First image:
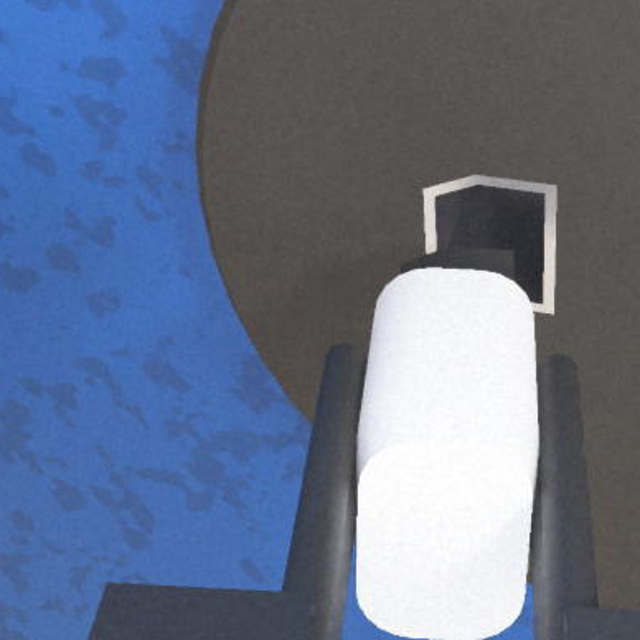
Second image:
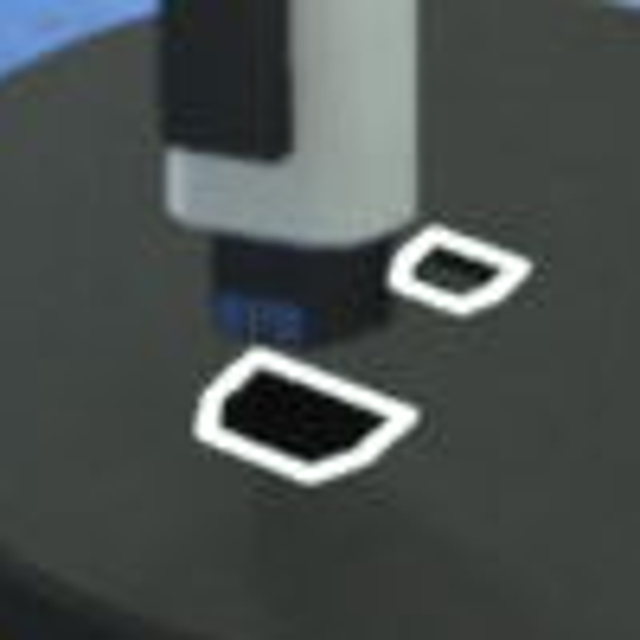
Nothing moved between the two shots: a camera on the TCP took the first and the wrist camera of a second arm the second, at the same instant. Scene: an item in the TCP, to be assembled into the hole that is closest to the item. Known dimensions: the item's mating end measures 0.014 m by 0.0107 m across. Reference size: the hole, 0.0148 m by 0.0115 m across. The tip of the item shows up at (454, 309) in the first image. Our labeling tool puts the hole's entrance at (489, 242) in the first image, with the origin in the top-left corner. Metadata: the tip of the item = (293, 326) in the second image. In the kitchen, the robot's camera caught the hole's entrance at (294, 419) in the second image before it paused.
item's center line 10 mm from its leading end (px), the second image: (292, 217)
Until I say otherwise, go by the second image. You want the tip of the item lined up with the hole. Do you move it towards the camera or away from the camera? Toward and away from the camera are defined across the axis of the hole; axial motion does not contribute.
away
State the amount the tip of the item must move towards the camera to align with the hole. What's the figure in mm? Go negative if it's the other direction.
-0.9
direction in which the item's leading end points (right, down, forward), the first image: [0.03, -0.44, 0.90]
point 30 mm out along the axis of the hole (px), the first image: (412, 453)
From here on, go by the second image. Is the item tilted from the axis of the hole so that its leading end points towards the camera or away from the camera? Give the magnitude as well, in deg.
towards, 17°
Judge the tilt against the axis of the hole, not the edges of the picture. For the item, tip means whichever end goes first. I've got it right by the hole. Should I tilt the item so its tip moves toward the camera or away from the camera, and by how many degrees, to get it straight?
Tip away from the camera, 17°
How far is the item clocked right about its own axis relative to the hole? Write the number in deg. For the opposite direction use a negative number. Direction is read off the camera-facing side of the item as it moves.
-2
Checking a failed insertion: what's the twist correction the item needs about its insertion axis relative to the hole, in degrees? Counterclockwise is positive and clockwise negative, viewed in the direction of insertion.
2°
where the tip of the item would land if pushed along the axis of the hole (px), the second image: (288, 424)
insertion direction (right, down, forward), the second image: [0.01, 0.77, 0.64]
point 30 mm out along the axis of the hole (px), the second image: (310, 135)
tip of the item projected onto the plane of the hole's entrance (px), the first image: (480, 241)
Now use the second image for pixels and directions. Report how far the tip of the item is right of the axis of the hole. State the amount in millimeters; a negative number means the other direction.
-0.5
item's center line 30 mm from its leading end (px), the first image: (445, 498)
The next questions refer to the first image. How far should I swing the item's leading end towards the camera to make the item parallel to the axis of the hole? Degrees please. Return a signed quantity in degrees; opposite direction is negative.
15
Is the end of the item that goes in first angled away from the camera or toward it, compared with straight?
away
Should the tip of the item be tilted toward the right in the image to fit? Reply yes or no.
yes
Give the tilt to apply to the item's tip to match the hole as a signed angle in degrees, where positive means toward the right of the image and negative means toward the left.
+9°
